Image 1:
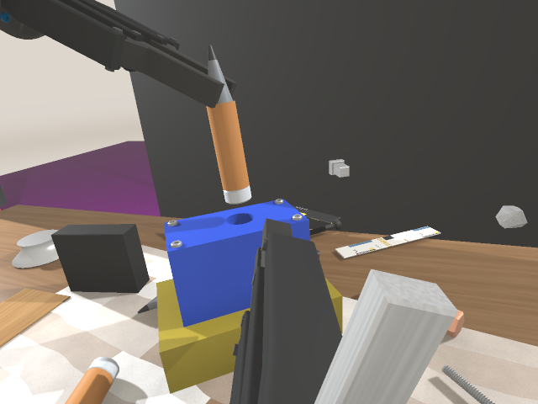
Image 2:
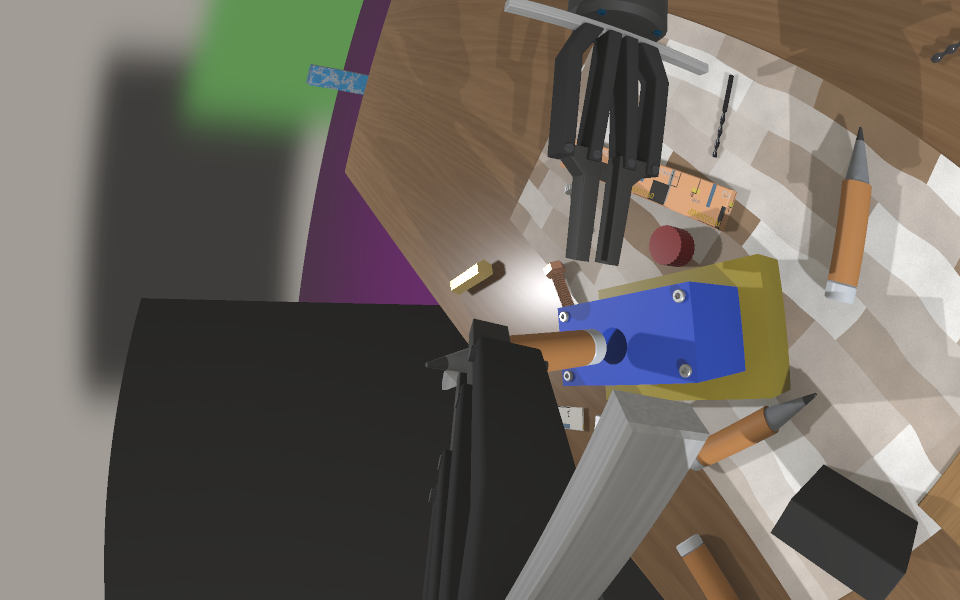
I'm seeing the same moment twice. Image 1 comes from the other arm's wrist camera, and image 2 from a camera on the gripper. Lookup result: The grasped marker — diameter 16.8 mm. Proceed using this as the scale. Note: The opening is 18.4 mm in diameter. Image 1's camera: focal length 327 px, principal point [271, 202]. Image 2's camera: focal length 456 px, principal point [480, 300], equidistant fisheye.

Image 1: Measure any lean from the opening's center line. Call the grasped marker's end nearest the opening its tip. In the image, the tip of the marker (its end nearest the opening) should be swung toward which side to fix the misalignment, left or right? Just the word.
left

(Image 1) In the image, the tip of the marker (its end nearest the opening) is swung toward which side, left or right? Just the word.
right

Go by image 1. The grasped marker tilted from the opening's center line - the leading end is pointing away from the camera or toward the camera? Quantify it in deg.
2° toward

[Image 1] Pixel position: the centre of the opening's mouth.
[239, 218]

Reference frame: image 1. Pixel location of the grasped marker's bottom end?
[238, 200]

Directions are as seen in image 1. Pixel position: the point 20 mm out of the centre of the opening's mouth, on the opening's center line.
[236, 189]

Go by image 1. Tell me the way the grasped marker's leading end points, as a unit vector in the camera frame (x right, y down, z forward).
[0.14, 0.93, 0.33]

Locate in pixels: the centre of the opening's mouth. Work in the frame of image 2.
[612, 346]

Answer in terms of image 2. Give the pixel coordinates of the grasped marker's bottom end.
[594, 346]

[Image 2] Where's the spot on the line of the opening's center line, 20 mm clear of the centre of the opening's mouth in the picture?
[584, 348]

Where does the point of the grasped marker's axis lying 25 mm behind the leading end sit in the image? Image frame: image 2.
[557, 350]

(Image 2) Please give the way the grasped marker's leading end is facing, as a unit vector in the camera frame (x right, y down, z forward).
[0.81, -0.01, 0.59]

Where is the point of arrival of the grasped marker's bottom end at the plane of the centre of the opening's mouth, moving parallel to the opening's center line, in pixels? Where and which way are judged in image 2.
[611, 345]

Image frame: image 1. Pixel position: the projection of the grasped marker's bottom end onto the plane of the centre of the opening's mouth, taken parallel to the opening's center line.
[241, 218]
